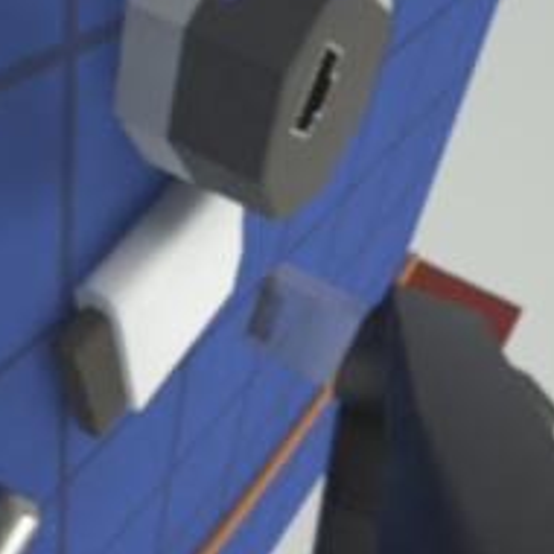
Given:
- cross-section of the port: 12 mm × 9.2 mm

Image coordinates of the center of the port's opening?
x=316, y=91
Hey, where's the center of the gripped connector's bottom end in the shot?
x=259, y=302
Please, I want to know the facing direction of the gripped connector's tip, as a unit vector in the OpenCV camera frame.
[-0.89, -0.44, 0.09]
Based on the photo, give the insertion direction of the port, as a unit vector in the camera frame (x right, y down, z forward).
[-0.88, -0.45, 0.13]
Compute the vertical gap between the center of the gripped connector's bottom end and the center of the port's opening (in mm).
5 mm
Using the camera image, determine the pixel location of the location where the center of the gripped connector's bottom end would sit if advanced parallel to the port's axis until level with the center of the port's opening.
x=227, y=285
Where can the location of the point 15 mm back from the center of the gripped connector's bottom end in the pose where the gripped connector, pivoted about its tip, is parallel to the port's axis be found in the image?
x=352, y=348
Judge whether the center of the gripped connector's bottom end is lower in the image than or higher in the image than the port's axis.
Lower
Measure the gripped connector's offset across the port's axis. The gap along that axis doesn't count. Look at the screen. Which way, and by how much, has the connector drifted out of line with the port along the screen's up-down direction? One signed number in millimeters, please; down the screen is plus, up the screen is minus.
+30 mm
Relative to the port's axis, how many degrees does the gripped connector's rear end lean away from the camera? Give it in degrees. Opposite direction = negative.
2
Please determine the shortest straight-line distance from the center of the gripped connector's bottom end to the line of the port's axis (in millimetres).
30 mm
